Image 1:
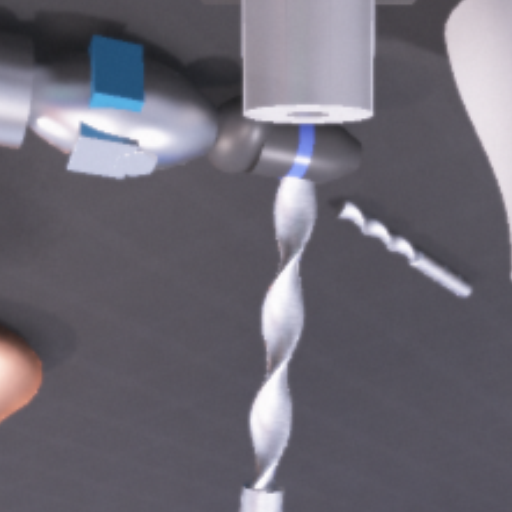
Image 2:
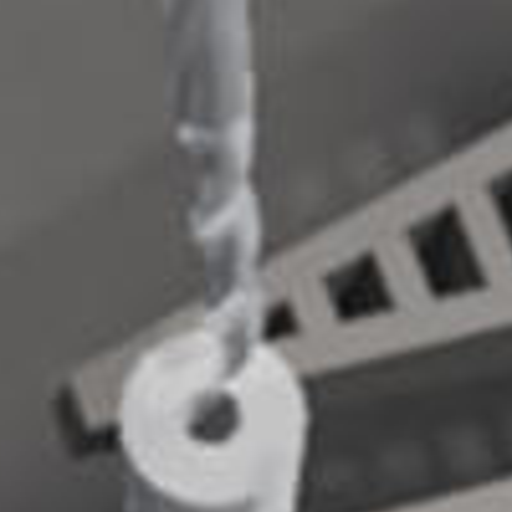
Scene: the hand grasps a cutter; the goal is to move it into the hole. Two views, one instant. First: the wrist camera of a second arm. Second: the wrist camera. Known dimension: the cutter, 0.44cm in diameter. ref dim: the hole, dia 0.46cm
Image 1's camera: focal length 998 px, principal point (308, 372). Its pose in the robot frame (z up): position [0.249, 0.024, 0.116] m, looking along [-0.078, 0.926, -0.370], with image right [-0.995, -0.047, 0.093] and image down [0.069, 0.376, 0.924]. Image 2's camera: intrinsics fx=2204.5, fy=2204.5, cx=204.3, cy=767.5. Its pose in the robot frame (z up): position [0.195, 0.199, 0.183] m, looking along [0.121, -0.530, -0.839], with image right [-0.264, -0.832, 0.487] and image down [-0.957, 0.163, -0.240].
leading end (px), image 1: (298, 179)
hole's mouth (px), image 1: (308, 114)
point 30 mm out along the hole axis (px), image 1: (308, 404)
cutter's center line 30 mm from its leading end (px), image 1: (265, 466)
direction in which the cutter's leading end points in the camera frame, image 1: [0.12, -0.98, -0.14]
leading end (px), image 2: (234, 363)
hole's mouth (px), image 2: (212, 416)
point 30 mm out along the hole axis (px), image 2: (218, 243)
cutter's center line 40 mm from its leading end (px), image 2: (204, 12)
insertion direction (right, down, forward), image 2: [-0.01, 0.19, 0.98]
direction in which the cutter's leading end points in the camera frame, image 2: [0.05, 0.29, 0.96]
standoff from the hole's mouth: 7 mm
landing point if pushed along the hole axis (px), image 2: (232, 396)
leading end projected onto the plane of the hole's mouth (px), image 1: (298, 112)
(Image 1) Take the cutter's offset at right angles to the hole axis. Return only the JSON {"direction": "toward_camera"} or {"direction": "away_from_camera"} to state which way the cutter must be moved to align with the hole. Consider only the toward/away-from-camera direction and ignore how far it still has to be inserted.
{"direction": "away_from_camera"}
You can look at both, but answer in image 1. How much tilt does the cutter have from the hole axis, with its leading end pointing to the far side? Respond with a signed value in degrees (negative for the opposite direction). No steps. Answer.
-1
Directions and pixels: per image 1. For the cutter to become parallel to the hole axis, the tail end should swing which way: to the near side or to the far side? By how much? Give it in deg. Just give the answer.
near side, 1 degree
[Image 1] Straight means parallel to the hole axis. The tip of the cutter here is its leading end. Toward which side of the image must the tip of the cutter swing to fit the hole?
Left
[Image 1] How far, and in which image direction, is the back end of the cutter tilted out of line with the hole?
7° to the left
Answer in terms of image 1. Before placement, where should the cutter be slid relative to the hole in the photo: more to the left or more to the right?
It should be slid more to the right.
